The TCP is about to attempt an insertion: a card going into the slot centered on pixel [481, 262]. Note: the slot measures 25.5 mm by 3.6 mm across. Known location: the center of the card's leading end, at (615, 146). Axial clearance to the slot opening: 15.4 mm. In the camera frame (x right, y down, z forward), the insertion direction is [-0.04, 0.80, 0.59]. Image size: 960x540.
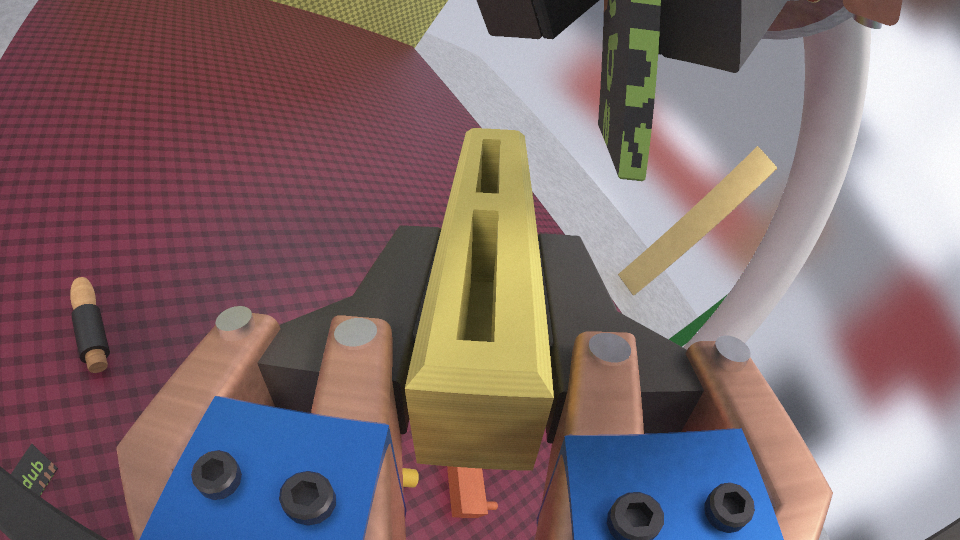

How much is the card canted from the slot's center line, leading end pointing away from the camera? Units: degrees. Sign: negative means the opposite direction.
-7

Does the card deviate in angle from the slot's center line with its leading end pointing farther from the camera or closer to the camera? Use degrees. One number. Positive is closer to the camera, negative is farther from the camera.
7

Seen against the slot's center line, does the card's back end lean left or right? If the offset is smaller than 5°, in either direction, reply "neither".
neither

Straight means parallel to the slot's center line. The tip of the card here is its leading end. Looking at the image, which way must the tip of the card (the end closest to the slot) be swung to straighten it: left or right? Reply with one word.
left

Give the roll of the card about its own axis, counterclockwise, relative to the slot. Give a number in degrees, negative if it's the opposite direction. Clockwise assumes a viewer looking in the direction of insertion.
-8
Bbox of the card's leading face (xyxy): [597, 126, 645, 182]
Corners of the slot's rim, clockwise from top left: (473, 209), (498, 210), (494, 342), (456, 339)
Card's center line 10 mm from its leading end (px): (622, 48)
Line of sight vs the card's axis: 78°
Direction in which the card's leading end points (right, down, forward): [0.00, 0.87, 0.49]
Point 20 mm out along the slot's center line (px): (489, 89)
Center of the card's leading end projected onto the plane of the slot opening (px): (590, 269)
